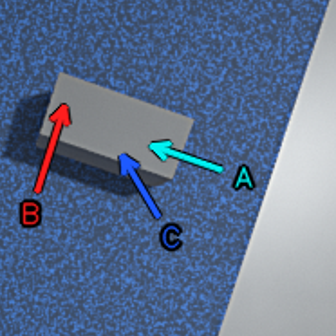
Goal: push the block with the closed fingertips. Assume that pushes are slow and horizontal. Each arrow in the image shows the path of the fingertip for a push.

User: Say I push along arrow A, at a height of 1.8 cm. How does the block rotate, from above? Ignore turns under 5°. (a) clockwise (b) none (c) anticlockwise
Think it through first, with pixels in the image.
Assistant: The push goes from (220, 169) to (152, 146).
In the image, it goes mostly left.
The center of mass is at (110, 133).
The push's line passes through the center of mass.
Pushing left, through the center of mass, slides it with almost no turn.
Answer: b
